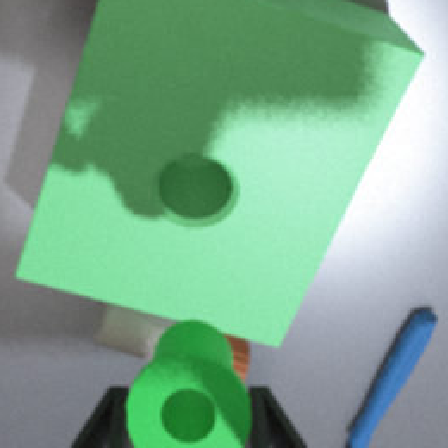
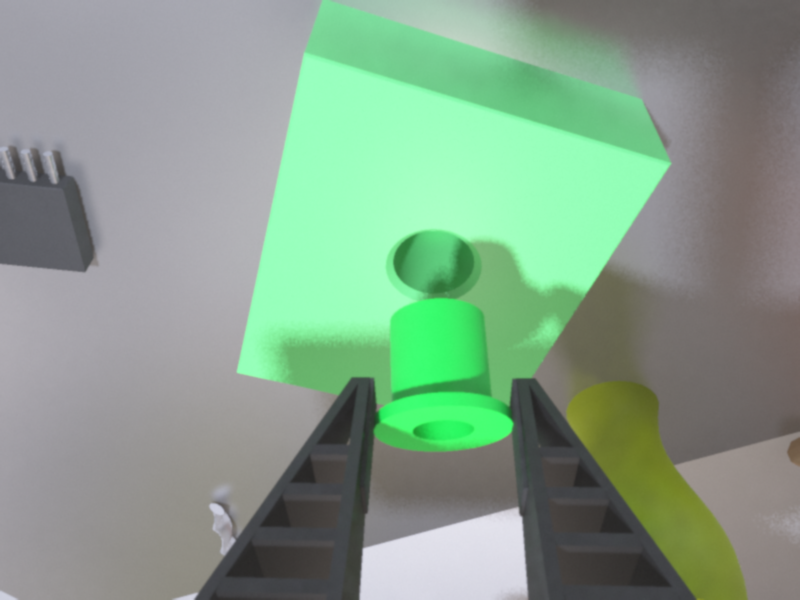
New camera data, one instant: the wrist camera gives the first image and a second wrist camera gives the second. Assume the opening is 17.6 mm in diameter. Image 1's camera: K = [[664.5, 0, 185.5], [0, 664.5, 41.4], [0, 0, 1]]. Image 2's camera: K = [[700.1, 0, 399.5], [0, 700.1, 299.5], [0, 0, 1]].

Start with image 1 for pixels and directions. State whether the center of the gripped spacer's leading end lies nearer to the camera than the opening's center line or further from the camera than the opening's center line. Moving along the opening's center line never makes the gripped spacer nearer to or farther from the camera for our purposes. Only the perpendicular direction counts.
further
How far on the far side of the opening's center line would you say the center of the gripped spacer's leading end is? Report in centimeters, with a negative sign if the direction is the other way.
+1.61
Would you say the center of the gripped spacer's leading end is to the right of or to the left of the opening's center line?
left
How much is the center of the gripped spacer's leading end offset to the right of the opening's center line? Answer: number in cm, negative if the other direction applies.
-0.11
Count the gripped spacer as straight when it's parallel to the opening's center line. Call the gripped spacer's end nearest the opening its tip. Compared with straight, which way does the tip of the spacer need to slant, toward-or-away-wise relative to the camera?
Toward the camera
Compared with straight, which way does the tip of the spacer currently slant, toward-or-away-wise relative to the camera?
Away from the camera
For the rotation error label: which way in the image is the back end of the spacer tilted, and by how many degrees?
Left, 3°
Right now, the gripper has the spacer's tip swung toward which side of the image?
Right
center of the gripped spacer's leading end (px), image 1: [192, 358]
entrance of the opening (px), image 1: [195, 191]
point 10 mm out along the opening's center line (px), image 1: [195, 217]
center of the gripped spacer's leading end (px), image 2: [437, 321]
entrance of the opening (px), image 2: [433, 267]
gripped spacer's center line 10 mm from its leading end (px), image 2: [440, 378]
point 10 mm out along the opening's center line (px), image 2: [433, 299]
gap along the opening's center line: 3.33 cm
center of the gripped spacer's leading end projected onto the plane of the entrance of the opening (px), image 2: [437, 205]
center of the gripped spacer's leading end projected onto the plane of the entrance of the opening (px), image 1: [191, 248]
